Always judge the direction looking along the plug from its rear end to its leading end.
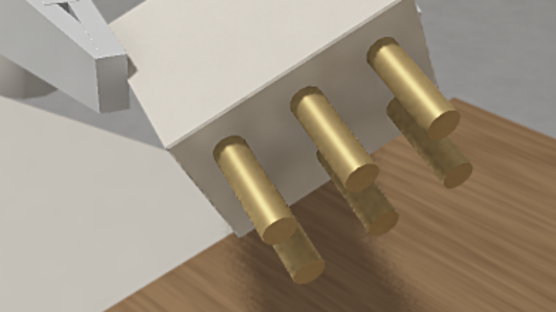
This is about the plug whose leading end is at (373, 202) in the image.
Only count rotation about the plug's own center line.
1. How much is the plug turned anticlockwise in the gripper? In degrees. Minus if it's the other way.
-30.5
